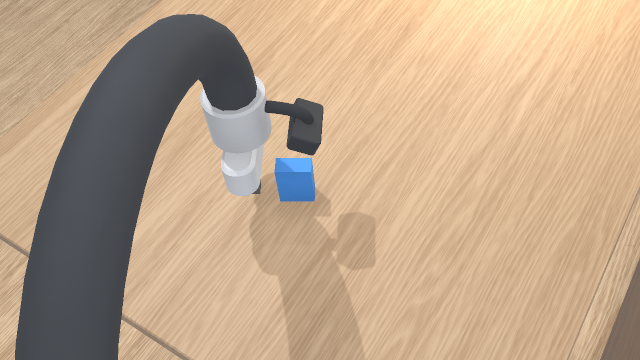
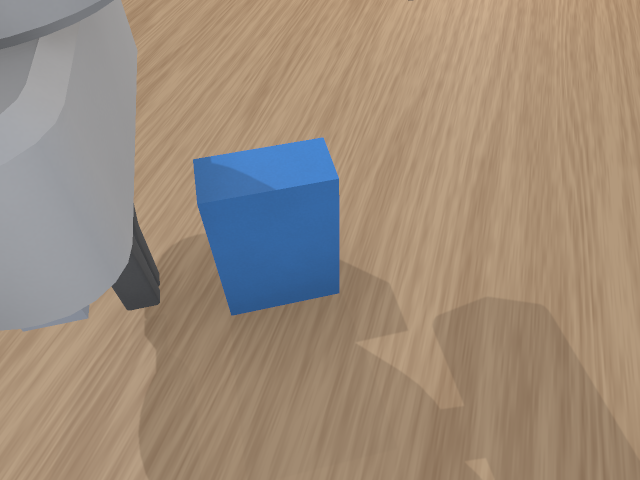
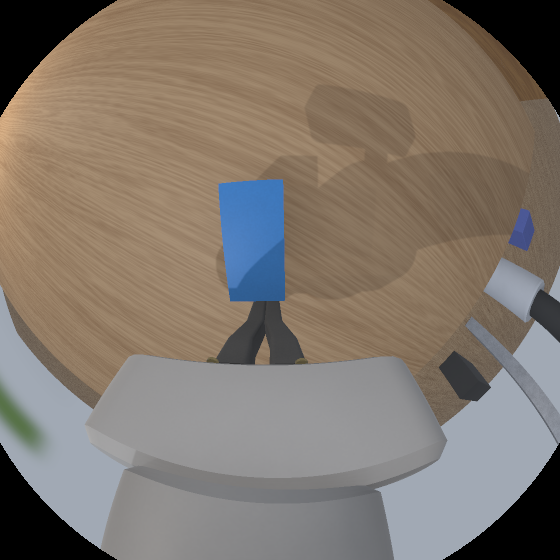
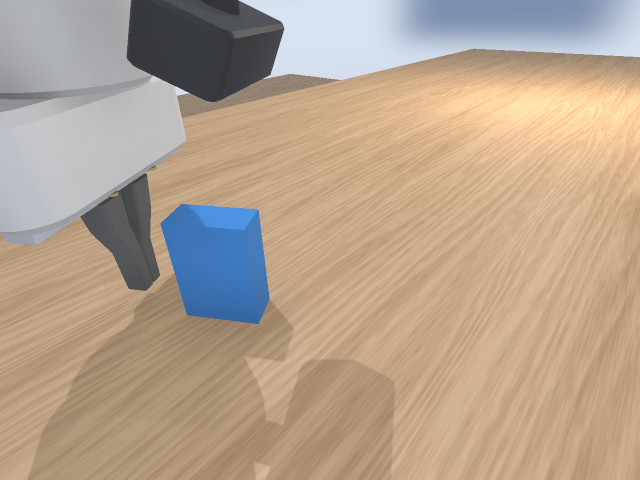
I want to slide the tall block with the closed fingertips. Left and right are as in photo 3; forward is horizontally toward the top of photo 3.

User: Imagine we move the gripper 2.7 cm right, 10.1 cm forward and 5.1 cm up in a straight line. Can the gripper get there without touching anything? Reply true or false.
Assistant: false
